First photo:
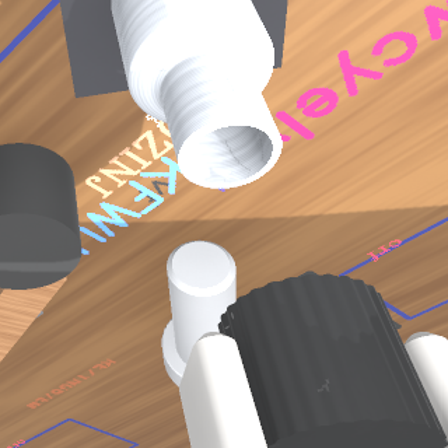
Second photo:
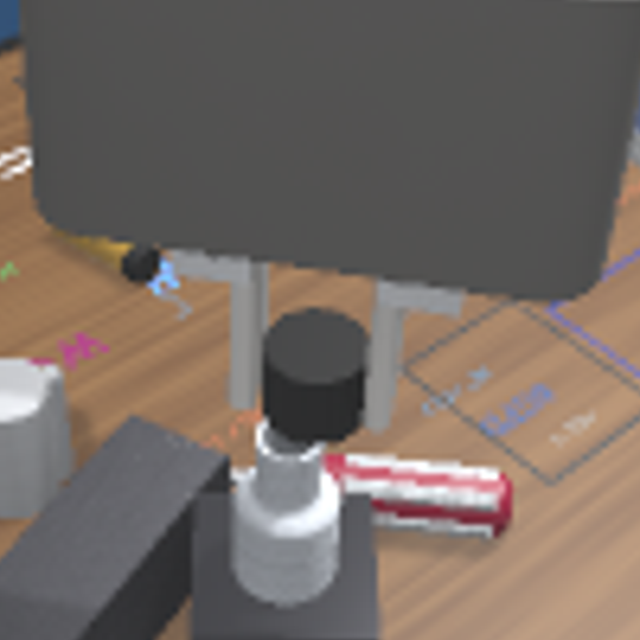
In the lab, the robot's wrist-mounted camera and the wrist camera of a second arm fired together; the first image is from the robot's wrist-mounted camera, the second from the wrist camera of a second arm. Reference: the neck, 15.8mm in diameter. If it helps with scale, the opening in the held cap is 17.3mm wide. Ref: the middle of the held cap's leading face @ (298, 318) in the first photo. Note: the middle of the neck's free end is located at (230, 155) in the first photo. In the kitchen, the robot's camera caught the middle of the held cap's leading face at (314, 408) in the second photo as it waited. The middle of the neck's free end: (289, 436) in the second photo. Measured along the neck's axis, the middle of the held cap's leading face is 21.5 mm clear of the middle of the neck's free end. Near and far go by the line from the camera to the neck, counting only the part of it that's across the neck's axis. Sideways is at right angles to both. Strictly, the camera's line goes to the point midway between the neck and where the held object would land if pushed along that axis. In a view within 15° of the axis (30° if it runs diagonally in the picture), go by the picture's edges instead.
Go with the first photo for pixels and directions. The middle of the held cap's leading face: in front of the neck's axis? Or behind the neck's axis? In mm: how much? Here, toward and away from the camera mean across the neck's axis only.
13 mm behind
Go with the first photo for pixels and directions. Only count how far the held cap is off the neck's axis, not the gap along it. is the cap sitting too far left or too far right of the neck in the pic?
too far right
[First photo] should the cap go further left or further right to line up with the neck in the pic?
further left
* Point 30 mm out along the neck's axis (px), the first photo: (292, 330)
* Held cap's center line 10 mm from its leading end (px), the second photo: (315, 374)
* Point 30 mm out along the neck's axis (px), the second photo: (293, 338)
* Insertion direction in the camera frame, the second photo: [-0.05, 0.70, 0.71]
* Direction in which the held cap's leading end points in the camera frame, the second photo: [-0.04, 0.68, 0.73]
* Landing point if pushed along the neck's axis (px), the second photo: (310, 476)
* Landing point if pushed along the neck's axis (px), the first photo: (255, 203)
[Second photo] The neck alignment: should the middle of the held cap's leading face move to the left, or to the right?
Left
